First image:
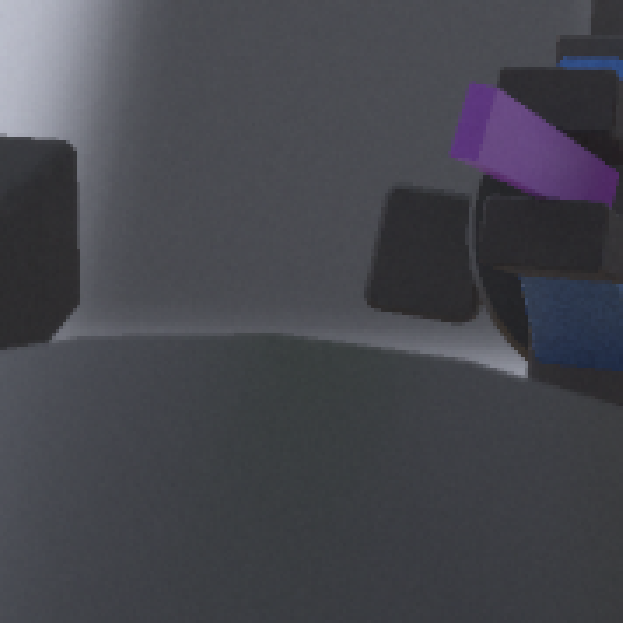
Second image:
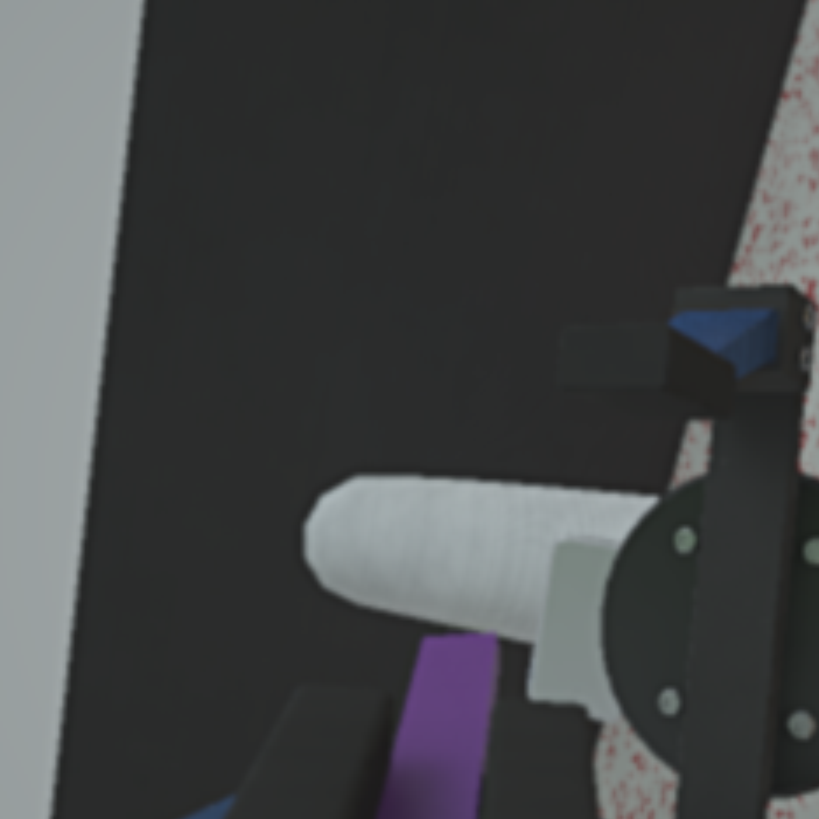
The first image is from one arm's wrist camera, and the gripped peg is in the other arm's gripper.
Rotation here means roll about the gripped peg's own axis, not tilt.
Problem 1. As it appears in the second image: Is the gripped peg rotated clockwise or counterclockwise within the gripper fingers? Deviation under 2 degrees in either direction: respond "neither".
counterclockwise
